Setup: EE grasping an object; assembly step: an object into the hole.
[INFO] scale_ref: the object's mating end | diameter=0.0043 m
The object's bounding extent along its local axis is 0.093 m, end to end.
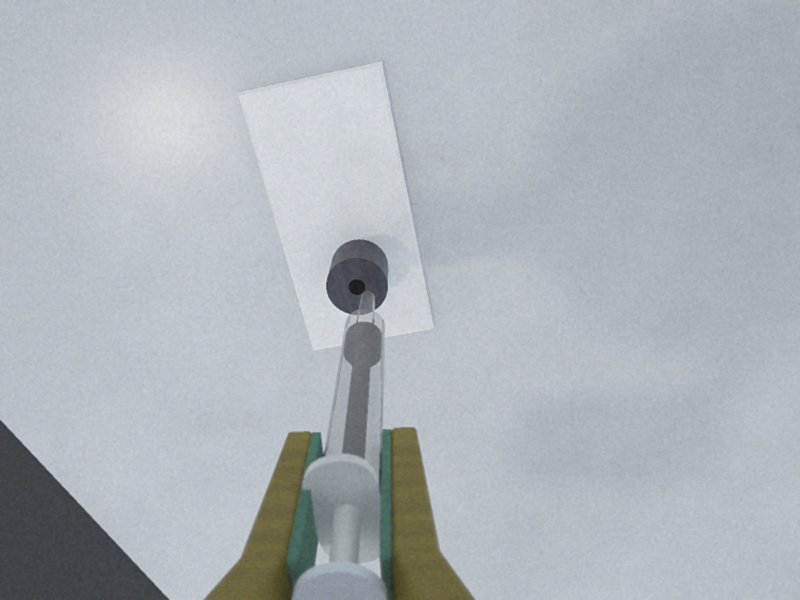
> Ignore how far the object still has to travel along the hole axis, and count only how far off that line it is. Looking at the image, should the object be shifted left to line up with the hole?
Yes
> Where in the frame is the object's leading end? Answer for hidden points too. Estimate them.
[367, 296]
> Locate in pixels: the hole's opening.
[357, 287]
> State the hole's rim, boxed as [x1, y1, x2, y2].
[348, 279, 365, 294]
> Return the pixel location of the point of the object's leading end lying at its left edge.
[361, 295]
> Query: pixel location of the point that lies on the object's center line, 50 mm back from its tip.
[358, 403]
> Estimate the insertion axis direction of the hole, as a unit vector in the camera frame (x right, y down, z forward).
[-0.01, -0.40, 0.91]
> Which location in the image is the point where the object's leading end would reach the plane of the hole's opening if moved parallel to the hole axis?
[368, 287]
